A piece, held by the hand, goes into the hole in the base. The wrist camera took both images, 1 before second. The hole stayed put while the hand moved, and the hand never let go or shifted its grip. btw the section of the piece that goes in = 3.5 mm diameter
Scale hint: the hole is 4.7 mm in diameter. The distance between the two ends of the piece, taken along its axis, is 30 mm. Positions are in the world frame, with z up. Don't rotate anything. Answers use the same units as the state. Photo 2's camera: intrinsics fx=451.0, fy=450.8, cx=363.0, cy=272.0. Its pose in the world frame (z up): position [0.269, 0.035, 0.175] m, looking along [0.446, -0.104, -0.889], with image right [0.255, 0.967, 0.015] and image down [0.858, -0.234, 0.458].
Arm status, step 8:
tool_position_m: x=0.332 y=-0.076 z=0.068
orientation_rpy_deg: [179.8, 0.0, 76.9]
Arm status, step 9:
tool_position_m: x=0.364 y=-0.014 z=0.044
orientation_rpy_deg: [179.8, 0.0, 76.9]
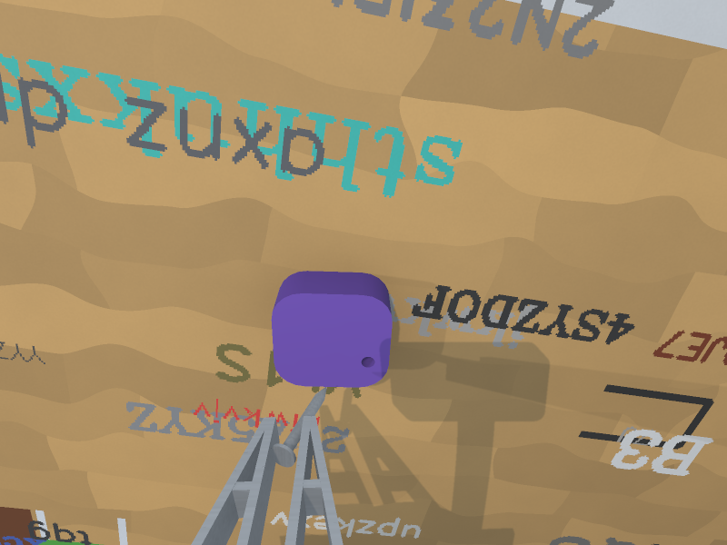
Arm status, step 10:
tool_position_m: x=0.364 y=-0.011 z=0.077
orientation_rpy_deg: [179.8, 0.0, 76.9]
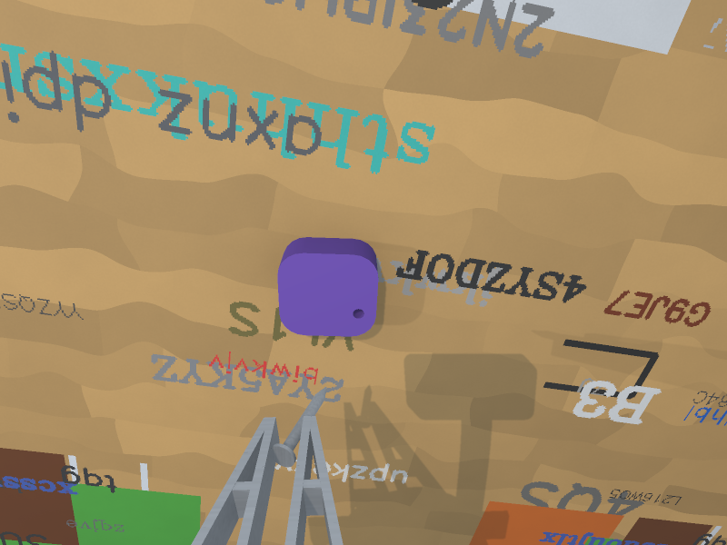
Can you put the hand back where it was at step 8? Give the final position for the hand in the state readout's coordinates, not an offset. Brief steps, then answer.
Now at x=0.364 y=-0.011 z=0.077
Move by x=-0.032 y=-0.065 z=-0.009
x: 0.364 - 0.032 = 0.332
y: -0.011 - 0.065 = -0.076
z: 0.077 - 0.009 = 0.068
Answer: x=0.332 y=-0.076 z=0.068
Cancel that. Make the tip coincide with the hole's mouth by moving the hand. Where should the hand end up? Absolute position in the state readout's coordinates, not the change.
x=0.367 y=0.000 z=0.032
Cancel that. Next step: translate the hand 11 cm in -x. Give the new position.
x=0.254 y=-0.011 z=0.077
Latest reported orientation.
[179.8, 0.0, 76.9]
